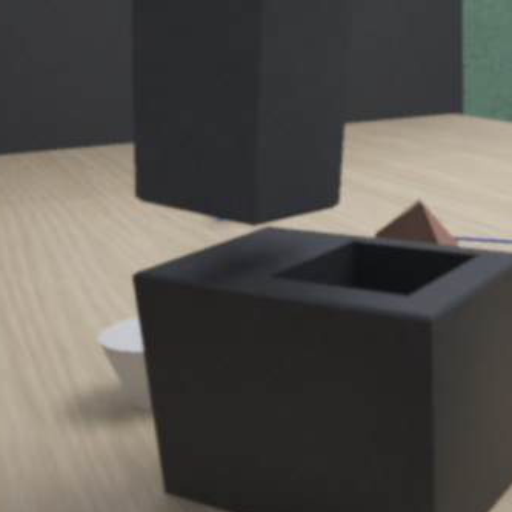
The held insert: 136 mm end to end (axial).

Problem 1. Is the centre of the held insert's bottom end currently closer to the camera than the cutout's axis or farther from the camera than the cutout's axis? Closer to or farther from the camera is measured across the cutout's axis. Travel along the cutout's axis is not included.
Farther

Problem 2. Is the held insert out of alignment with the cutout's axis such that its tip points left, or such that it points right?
Left

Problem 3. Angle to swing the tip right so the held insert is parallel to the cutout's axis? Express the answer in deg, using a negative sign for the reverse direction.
7

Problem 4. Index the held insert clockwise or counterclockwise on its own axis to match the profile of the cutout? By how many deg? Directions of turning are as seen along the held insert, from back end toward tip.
Clockwise, 1°

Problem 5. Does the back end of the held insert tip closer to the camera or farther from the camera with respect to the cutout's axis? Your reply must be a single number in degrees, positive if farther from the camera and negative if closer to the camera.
0

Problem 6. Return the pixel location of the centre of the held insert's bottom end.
(240, 205)

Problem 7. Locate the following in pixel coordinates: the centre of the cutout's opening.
(377, 265)

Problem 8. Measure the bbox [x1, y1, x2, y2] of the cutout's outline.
[268, 240, 480, 296]

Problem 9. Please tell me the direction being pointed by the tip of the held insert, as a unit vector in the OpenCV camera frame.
[-0.09, 0.93, 0.36]

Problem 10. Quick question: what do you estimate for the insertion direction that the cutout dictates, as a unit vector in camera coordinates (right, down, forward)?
[0.03, 0.93, 0.38]

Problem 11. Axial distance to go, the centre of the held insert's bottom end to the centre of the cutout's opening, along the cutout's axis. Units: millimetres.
11 mm

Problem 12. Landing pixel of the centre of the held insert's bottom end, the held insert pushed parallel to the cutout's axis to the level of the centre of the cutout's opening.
(245, 250)

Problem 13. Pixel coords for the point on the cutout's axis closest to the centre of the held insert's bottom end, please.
(375, 216)

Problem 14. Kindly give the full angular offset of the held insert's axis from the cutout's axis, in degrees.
7°
